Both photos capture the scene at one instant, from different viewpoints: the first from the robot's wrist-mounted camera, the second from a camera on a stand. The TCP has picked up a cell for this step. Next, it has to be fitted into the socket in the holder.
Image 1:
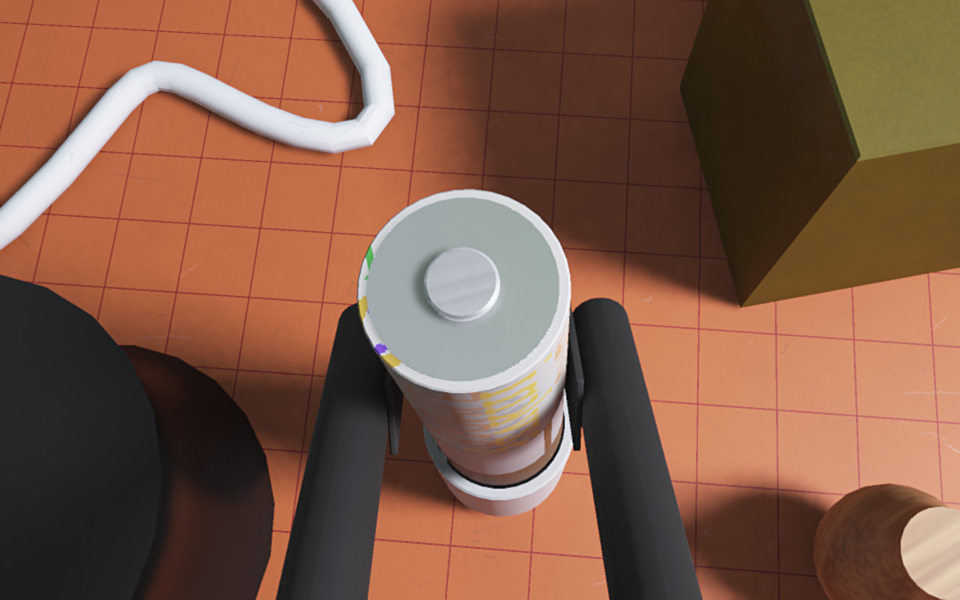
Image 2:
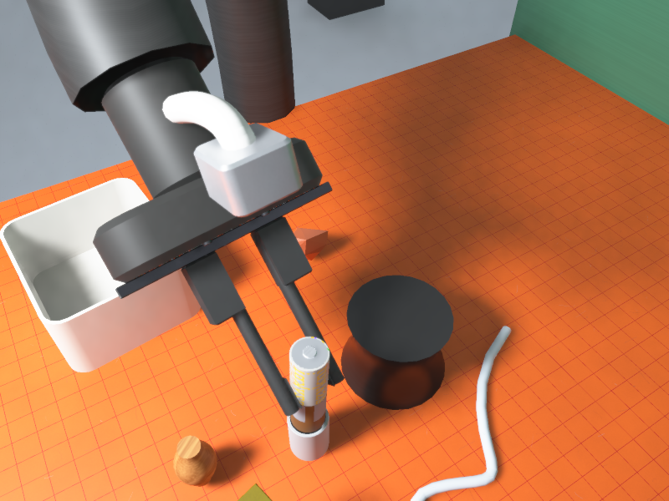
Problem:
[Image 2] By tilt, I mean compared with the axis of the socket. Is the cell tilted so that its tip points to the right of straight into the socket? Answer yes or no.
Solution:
no
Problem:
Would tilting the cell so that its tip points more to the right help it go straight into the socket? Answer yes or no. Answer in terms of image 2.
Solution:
yes
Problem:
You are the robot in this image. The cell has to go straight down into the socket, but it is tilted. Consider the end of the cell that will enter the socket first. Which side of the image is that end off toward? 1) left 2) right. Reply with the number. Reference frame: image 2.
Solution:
1
